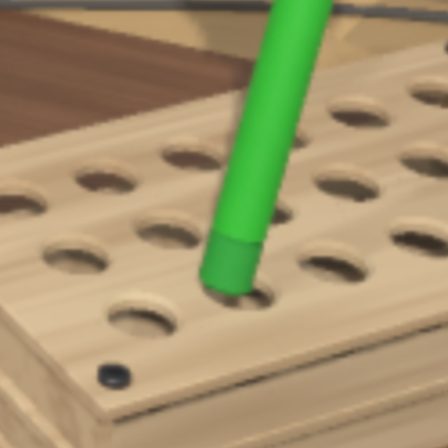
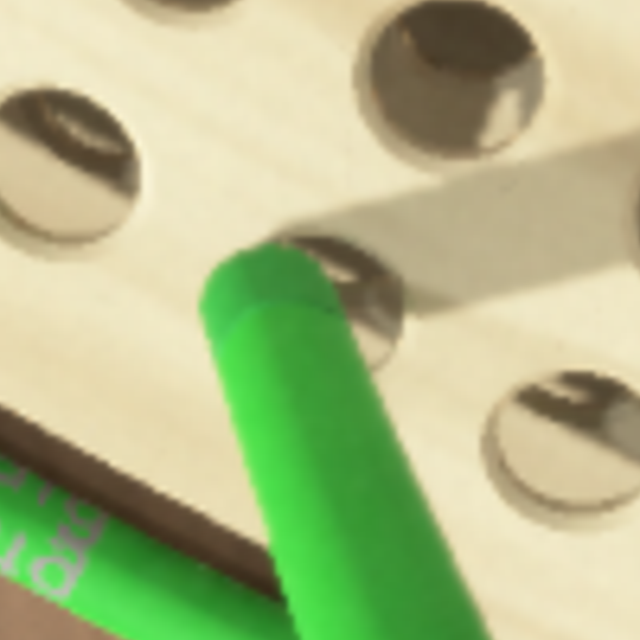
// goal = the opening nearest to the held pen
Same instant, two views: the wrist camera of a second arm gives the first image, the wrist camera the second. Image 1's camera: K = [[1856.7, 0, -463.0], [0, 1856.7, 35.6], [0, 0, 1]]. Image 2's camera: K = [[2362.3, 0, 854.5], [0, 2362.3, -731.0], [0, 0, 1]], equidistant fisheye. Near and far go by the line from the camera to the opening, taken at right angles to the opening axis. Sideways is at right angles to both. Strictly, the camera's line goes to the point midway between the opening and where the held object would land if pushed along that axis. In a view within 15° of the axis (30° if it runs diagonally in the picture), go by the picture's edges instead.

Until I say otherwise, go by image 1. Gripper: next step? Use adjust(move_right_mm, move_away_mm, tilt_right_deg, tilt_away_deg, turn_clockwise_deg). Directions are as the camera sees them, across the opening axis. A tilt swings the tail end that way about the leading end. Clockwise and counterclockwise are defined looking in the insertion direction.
adjust(2.7, 2.5, -6, -16, 0)
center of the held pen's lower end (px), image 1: x=223, y=287
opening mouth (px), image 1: x=240, y=287
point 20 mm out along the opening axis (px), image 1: x=255, y=190
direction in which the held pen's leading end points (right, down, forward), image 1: [-0.16, 0.95, 0.27]
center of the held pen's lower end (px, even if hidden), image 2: x=265, y=299
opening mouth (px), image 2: x=317, y=318
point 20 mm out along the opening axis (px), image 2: x=275, y=458
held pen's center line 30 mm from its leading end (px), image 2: x=350, y=524
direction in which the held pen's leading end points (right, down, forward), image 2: [-0.37, -0.01, 0.93]
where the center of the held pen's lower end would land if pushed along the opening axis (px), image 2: x=267, y=292
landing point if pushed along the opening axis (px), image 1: x=222, y=292
